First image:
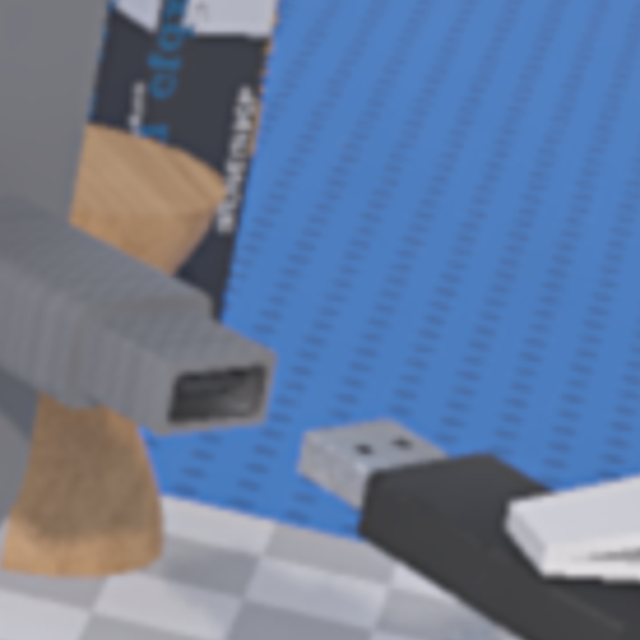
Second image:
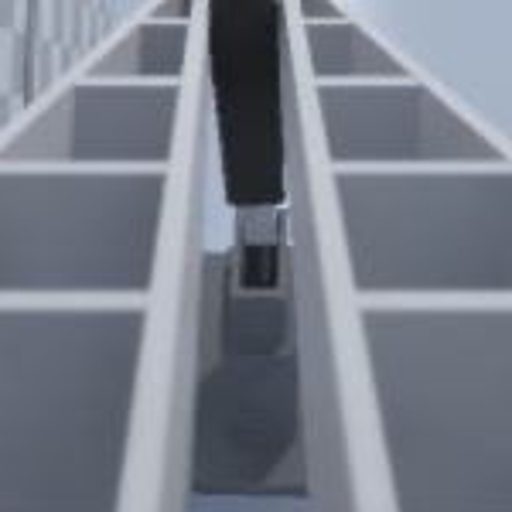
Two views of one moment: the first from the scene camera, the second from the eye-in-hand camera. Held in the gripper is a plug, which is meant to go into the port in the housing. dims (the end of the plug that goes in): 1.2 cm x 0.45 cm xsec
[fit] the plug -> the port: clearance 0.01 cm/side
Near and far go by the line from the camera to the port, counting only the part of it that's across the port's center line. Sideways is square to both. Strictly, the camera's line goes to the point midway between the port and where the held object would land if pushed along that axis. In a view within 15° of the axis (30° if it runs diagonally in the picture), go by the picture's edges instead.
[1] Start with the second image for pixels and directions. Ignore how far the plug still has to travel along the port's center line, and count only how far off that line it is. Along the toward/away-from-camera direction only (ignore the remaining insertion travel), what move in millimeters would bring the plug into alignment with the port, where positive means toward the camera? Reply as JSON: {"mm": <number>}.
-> {"mm": -3.6}
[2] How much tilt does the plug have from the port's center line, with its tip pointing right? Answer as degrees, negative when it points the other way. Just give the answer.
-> 2
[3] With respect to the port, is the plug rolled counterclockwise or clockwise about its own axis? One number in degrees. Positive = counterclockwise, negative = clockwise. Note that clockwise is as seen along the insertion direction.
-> 3
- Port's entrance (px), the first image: [217, 394]
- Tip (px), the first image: [343, 444]
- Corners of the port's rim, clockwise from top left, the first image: [177, 377], [263, 368], [255, 410], [170, 419]
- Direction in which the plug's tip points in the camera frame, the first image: [-0.53, -0.30, 0.79]
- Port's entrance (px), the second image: [260, 250]
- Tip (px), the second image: [260, 208]
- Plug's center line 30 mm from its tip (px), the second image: [247, 58]
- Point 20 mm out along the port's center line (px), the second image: [259, 168]
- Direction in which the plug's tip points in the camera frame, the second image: [0.06, 0.72, 0.69]
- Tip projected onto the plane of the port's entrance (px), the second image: [261, 271]
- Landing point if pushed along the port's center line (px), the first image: [242, 389]
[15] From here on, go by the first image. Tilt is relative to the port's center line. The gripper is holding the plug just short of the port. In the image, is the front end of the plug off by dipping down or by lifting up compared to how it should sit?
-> up
